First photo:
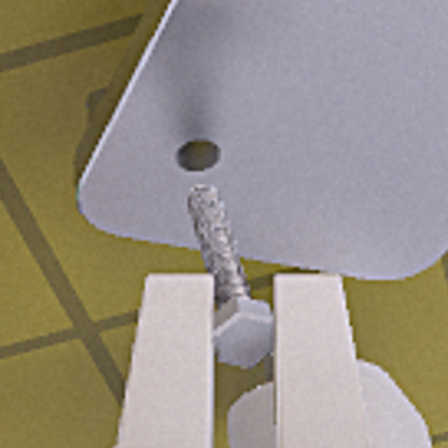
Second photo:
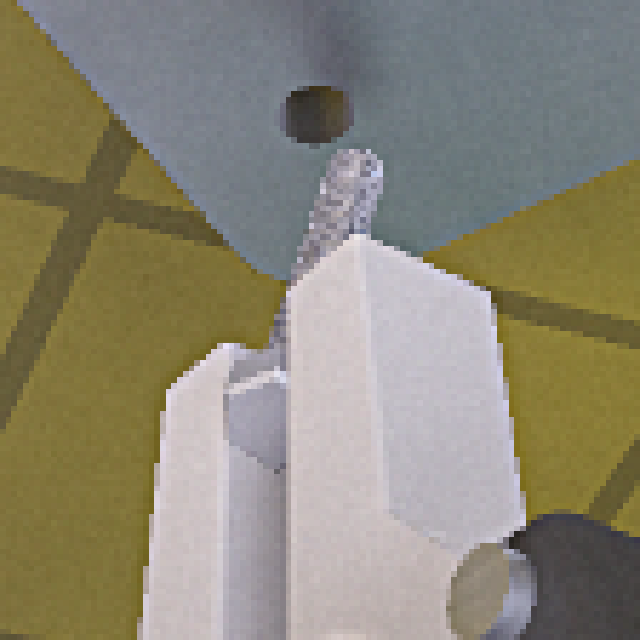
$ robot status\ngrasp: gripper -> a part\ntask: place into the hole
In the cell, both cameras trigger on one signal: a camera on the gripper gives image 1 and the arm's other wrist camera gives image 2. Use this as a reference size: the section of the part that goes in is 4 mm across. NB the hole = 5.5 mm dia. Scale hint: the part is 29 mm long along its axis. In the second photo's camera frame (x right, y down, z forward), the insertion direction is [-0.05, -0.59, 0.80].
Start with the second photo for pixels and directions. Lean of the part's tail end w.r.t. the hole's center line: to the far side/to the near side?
Near side

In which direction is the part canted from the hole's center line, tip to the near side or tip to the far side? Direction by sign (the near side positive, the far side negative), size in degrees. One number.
-13.9

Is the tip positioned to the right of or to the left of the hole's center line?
Right

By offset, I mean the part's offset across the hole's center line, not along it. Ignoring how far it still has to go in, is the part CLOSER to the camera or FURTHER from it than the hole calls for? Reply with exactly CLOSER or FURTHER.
FURTHER

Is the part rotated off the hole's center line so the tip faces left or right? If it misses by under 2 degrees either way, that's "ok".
Right
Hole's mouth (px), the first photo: [198, 155]
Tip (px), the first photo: [202, 197]
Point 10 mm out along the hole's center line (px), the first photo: [208, 219]
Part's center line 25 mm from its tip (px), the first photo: [239, 318]
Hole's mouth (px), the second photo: [316, 115]
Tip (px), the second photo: [357, 171]
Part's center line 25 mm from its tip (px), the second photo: [289, 382]
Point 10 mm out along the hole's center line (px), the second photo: [324, 216]
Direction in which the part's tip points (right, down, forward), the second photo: [0.18, -0.39, 0.90]
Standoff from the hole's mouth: 3.9 mm
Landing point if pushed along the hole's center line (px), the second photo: [353, 133]
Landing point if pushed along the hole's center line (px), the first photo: [198, 174]
